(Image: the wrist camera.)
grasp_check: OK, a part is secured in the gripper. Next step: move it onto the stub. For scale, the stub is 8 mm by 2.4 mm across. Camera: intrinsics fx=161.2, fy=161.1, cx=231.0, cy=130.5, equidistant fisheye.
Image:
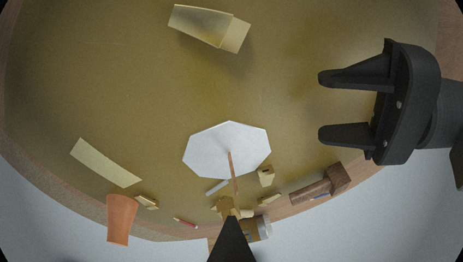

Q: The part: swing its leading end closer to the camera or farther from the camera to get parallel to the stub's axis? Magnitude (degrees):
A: closer, 13 deg

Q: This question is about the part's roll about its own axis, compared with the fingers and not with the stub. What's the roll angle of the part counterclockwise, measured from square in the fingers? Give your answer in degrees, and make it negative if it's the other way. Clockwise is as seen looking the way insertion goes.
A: +19

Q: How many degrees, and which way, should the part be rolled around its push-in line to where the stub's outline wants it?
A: 19° clockwise.

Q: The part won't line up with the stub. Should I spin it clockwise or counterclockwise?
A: Spin it 19° clockwise.

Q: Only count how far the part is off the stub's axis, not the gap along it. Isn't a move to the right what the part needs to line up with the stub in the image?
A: Yes

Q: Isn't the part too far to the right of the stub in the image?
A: No
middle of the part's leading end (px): (227, 205)
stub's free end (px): (236, 193)
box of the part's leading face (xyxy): [215, 196, 239, 212]
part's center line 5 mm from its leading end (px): (228, 210)
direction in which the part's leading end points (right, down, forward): [-0.17, -0.50, 0.85]
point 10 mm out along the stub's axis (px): (238, 204)
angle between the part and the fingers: 10 deg
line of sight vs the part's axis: 57 deg
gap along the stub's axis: 9 mm
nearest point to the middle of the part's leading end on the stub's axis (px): (238, 204)
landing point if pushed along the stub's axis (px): (226, 194)
